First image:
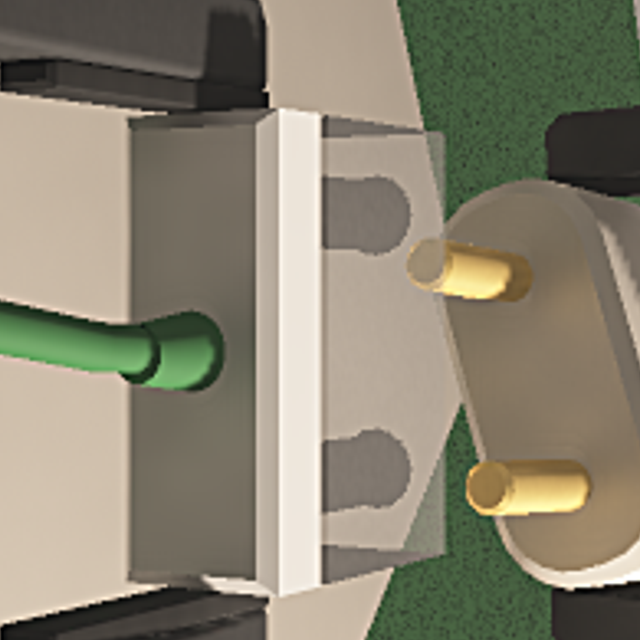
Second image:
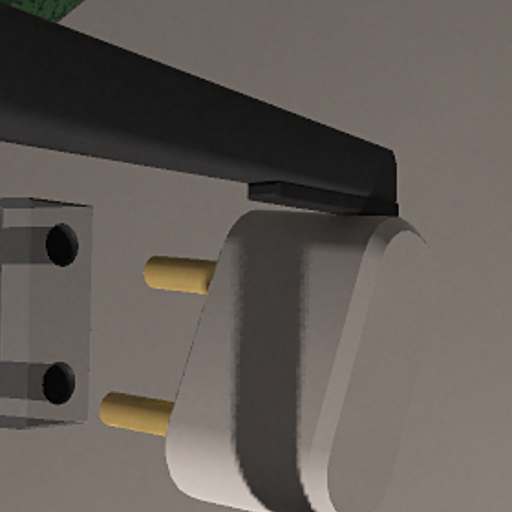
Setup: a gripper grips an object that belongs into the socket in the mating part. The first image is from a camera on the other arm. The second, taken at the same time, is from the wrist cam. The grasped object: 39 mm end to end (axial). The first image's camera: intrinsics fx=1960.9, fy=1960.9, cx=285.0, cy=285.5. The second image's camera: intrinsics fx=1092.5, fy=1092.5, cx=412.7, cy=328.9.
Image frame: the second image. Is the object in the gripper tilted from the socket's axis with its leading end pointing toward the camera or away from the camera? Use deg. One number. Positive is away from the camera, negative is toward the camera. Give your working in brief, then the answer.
Leading end at (131, 338)
30 mm back along its center line: (320, 364)
If it were straight, that would be at (323, 347)
The difference has a component of 1.9 px toward the camera
At about 4.61 px/mm, that's 1.9 / 4.61 = 0.4 mm
Its back end leans asin(0.4 / 30) = 1° that way, so its leading end points away from the camera
So: 1
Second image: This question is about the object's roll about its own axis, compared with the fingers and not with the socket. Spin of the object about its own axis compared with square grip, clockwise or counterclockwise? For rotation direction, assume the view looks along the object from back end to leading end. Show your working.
Across its leading end, its midline runs from (104, 423) to (157, 257)
Square in the fingers, that would run from (124, 426) to (137, 250)
So it's rolled about 19° clockwise
So: Clockwise
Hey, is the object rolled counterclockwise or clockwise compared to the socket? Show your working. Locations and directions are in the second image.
Across its leading end, its midline runs from (104, 423) to (157, 257)
Matched to the socket, that would run from (124, 426) to (138, 250)
So it's rolled about 19° clockwise
So: Clockwise
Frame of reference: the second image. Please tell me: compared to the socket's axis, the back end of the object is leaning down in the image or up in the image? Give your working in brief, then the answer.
Leading end at (131, 338)
30 mm back along its center line: (320, 364)
If it were straight, that would be at (323, 347)
The difference has a component of 17.8 px down in the image
At about 8.45 px/mm, that's 17.8 / 8.45 = 2.1 mm
Its back end leans asin(2.1 / 30) = 4° that way, so its leading end points up in the image
So: Down
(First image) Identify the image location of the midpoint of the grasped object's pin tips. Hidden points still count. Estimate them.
(456, 374)
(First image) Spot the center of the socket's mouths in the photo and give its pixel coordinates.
(375, 342)
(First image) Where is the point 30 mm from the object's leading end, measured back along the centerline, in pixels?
(602, 384)
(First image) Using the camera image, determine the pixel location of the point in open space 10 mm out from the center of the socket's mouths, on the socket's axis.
(436, 339)
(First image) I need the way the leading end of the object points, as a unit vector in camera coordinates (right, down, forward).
[-0.53, -0.07, -0.84]
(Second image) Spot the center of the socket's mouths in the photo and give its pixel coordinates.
(60, 314)
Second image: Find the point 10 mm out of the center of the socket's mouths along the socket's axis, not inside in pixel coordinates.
(115, 316)
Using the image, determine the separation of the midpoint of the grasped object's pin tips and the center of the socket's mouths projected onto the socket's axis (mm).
13.1 mm
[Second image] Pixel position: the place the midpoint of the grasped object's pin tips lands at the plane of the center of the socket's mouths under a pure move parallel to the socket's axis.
(58, 335)
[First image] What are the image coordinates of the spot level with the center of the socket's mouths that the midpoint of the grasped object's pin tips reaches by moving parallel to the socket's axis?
(378, 380)
